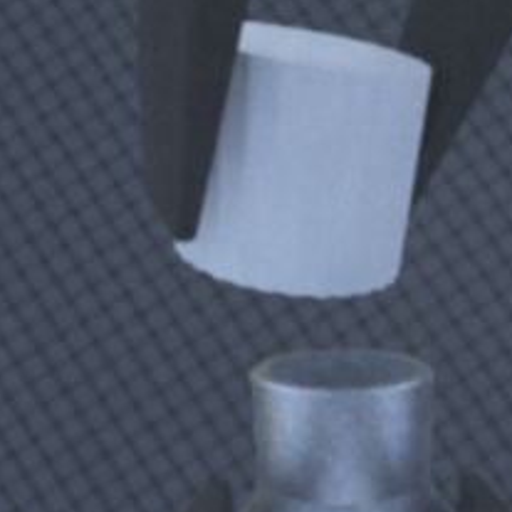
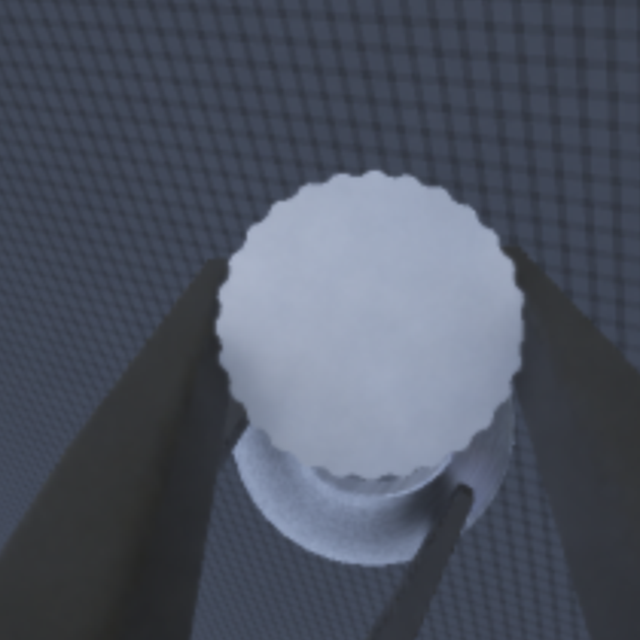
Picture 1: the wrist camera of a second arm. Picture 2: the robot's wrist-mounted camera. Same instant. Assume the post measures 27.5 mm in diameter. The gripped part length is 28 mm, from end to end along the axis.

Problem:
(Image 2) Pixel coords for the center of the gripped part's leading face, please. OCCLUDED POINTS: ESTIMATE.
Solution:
(365, 310)

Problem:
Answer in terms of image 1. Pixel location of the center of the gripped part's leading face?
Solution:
(288, 254)

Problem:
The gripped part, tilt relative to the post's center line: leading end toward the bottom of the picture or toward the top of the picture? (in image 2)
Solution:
up

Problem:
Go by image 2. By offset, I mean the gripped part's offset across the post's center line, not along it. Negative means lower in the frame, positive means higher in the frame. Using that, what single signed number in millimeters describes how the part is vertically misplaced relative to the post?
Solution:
+12 mm

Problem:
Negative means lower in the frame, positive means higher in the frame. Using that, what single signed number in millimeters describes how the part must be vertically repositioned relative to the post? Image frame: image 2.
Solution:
-12 mm

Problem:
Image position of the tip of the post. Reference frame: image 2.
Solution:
(376, 406)

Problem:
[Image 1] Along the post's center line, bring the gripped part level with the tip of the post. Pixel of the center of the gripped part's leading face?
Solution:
(293, 354)

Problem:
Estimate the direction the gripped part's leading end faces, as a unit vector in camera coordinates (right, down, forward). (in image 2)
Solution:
[-0.08, -0.16, 0.98]

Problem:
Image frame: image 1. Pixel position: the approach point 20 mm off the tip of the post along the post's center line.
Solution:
(338, 227)

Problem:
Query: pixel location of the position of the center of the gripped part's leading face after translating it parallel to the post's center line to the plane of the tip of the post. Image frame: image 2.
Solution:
(365, 327)

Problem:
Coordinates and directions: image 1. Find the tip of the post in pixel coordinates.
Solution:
(342, 367)

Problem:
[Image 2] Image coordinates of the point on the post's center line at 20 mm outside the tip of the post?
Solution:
(378, 395)

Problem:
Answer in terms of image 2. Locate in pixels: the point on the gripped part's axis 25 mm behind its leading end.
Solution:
(371, 326)

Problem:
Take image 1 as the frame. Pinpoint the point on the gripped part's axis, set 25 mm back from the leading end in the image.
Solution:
(304, 69)

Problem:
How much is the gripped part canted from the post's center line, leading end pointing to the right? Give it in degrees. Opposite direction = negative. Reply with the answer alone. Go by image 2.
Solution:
-1

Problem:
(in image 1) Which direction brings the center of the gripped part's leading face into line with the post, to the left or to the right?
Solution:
right

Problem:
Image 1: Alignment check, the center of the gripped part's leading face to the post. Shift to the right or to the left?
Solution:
right
